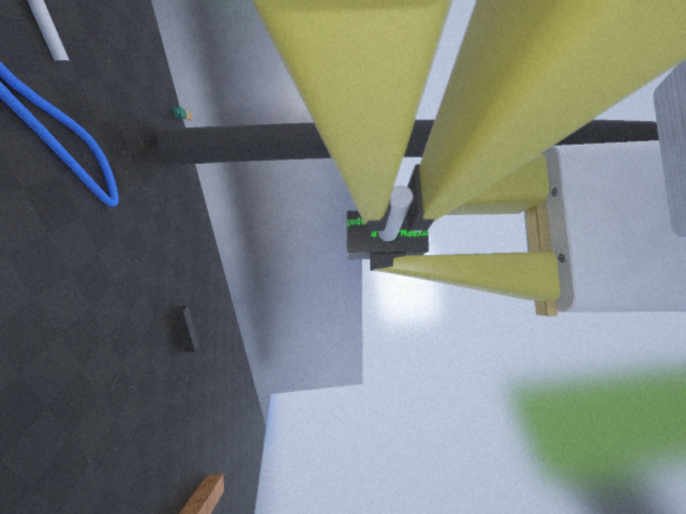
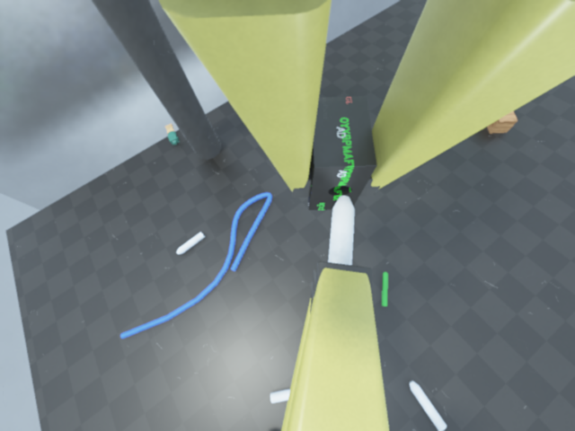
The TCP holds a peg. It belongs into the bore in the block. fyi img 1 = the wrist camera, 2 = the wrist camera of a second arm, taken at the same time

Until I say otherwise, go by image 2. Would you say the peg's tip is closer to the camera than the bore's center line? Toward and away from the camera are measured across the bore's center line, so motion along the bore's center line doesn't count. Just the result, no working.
no
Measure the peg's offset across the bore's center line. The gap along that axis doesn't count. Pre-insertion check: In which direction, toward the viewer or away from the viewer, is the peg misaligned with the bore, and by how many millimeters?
Away from the viewer, 2.5 mm
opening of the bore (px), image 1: [389, 233]
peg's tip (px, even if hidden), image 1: [386, 236]
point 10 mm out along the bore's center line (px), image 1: [392, 228]
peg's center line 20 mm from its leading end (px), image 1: [391, 221]
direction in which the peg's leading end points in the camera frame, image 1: [0.03, 0.28, 0.96]
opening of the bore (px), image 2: [339, 191]
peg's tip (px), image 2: [344, 198]
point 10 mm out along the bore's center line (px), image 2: [341, 211]
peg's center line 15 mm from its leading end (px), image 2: [342, 229]
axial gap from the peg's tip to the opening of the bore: 2.5 mm
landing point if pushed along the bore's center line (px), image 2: [343, 192]
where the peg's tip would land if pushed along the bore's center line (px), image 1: [385, 237]
